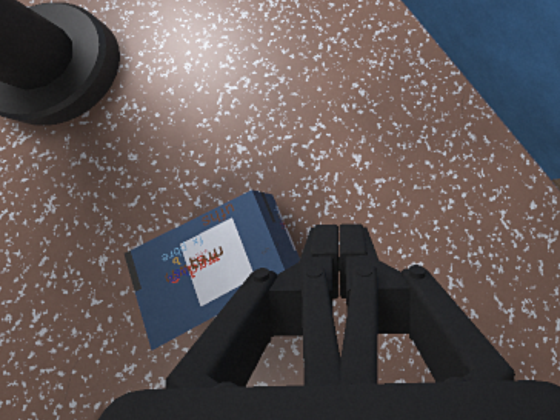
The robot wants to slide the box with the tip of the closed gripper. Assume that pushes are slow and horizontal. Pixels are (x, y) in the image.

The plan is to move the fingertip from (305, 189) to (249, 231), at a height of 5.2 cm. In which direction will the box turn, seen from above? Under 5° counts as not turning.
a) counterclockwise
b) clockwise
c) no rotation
c
